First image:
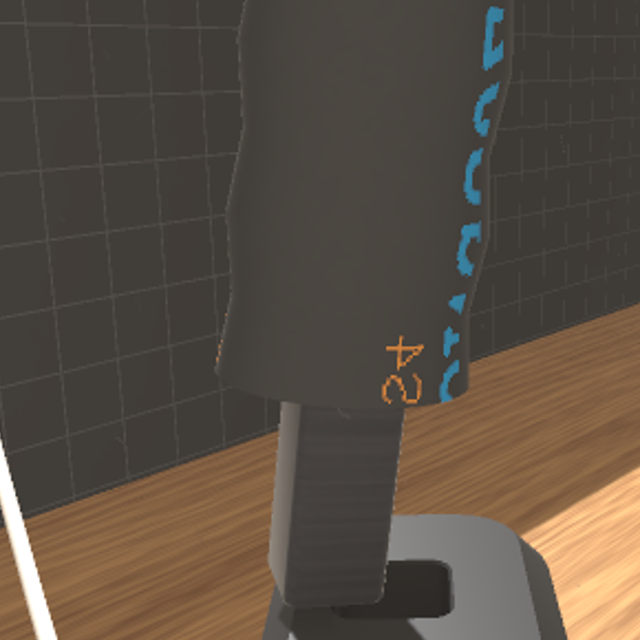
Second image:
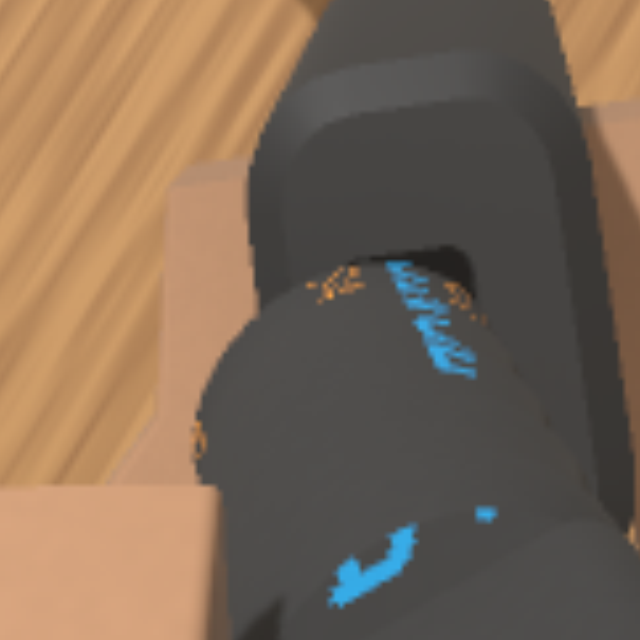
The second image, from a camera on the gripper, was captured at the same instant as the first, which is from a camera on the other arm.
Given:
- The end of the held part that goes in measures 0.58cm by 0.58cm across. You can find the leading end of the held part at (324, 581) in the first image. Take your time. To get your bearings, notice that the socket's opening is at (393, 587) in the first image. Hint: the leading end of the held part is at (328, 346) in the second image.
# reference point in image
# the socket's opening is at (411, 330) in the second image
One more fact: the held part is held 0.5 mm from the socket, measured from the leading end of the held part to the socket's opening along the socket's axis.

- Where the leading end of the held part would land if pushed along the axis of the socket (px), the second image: (329, 344)
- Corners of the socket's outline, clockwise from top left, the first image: (340, 562), (448, 560), (452, 616), (333, 618)
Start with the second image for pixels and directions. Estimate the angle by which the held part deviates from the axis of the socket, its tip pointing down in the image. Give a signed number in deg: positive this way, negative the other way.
1
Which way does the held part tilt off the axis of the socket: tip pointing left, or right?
Left
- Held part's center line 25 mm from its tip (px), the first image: (368, 145)
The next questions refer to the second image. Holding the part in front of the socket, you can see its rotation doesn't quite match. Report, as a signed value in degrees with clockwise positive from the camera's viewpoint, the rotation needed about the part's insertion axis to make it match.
+18 degrees
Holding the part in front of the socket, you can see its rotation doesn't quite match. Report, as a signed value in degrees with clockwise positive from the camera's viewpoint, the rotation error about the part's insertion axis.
-18 degrees
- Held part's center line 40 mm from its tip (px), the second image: (411, 600)
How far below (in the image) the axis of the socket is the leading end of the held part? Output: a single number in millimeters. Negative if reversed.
0.6
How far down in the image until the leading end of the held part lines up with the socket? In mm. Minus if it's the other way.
-0.6
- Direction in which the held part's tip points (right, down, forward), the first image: [-0.12, 0.95, 0.28]
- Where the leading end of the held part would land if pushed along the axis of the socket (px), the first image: (324, 589)
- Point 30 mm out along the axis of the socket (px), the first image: (383, 50)
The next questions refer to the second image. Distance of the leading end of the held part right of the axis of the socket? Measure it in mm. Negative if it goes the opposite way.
-4.0
